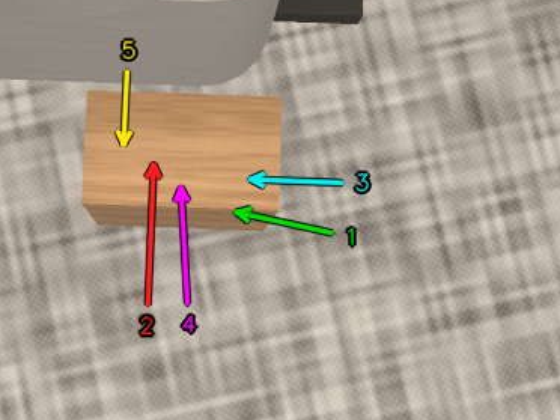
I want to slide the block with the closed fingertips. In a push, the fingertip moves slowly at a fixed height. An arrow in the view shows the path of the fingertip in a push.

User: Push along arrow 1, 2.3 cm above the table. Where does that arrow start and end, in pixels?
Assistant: From (331, 232) to (236, 212)

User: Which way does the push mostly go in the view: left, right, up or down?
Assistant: left

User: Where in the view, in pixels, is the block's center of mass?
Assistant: (182, 166)

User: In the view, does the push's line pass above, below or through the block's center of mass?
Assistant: Below it

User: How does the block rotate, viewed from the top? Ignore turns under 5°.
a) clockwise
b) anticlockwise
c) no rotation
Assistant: a
